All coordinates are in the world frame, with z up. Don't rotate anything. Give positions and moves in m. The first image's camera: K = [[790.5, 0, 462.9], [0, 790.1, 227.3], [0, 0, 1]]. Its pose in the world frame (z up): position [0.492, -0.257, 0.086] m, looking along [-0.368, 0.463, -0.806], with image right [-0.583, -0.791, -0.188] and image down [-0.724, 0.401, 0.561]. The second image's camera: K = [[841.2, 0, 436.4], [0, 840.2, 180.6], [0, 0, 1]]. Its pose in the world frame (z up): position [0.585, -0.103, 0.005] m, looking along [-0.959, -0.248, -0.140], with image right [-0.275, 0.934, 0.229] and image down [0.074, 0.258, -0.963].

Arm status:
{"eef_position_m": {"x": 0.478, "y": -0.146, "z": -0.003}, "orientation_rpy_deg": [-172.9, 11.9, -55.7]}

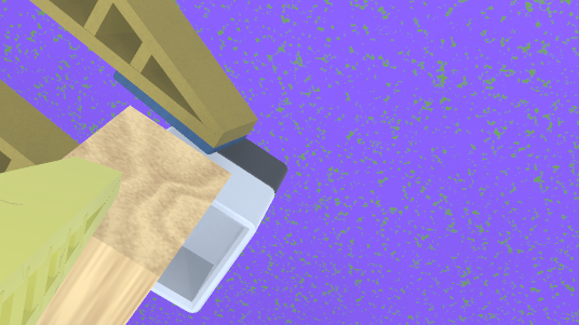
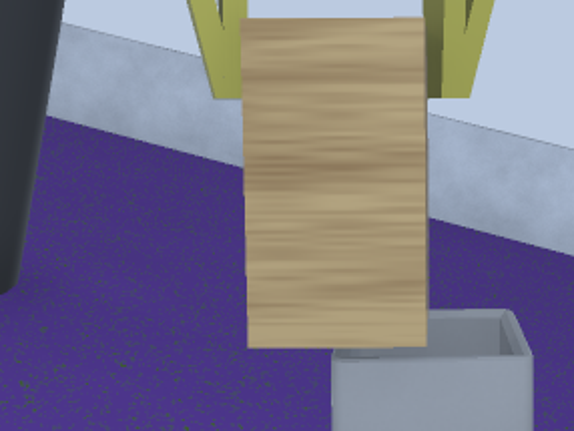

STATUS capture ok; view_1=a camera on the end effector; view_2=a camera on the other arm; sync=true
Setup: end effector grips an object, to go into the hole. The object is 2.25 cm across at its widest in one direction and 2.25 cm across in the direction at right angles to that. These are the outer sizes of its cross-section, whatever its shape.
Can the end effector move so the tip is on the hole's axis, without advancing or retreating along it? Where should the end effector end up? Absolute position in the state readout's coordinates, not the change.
{"x": 0.467, "y": -0.137, "z": -0.001}
